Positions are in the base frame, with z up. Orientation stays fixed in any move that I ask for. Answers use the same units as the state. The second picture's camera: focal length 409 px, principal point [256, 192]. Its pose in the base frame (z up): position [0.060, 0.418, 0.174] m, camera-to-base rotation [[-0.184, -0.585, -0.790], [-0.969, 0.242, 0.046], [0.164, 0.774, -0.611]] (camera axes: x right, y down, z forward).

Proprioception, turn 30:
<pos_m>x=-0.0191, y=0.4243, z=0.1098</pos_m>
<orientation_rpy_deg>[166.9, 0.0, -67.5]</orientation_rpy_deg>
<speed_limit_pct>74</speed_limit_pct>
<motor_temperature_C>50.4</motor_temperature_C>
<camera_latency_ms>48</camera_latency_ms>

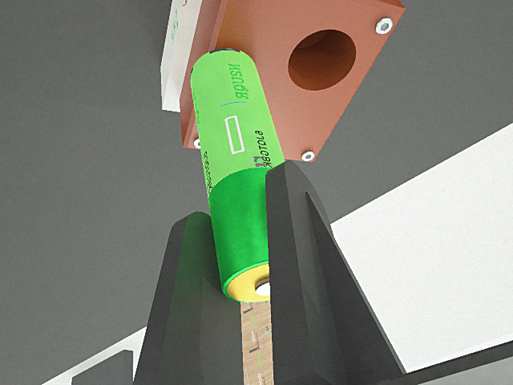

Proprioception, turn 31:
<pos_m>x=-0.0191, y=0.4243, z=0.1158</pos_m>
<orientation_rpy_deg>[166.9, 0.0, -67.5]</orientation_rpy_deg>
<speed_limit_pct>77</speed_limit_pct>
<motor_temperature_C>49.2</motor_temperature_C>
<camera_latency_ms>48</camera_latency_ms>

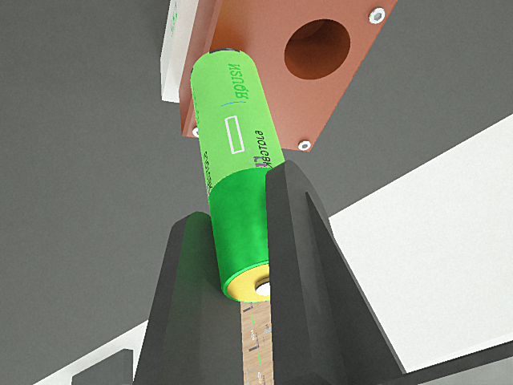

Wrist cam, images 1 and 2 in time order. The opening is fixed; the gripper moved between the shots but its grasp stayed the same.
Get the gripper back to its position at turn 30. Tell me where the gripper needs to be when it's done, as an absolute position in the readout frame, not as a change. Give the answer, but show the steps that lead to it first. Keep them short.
Now at x=-0.0191, y=0.4243, z=0.1158
Move by x=0.0000, y=0.0000, z=-0.0060
x: -0.0191 + 0.0000 = -0.0191
y: 0.4243 + 0.0000 = 0.4243
z: 0.1158 - 0.0060 = 0.1098
So: x=-0.0191, y=0.4243, z=0.1098
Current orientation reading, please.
[166.9, 0.0, -67.5]
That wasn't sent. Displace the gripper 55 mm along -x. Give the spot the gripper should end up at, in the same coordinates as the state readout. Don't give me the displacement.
x=-0.0741, y=0.4243, z=0.1158
